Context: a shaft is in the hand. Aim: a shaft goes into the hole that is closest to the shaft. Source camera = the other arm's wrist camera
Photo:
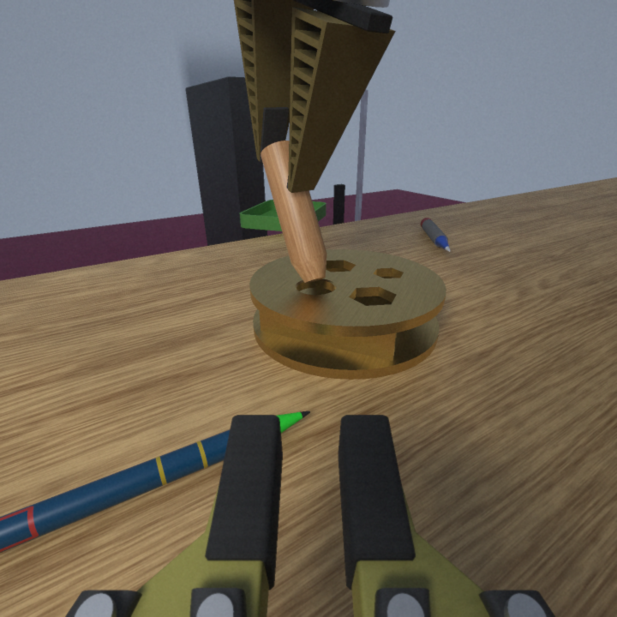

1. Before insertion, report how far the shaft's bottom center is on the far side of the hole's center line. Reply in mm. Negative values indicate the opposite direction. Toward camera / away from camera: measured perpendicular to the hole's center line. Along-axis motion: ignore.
-1.3

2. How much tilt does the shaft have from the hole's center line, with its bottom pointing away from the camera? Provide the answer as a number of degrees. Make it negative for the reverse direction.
-28

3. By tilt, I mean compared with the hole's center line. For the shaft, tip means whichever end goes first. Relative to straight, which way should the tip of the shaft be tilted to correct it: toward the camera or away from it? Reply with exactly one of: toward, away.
away
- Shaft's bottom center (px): [315, 280]
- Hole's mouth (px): [315, 286]
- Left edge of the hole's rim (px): [296, 286]
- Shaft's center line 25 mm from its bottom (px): [304, 243]
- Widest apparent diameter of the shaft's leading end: 21 px
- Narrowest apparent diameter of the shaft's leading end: 2 px
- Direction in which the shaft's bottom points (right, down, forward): [0.27, 0.96, 0.00]
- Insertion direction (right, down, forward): [0.01, 0.88, 0.47]
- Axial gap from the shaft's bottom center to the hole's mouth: 4.8 mm
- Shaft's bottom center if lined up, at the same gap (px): [315, 279]
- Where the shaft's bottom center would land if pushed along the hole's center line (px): [315, 286]
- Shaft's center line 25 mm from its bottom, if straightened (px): [315, 242]
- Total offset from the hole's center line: 1.4 mm
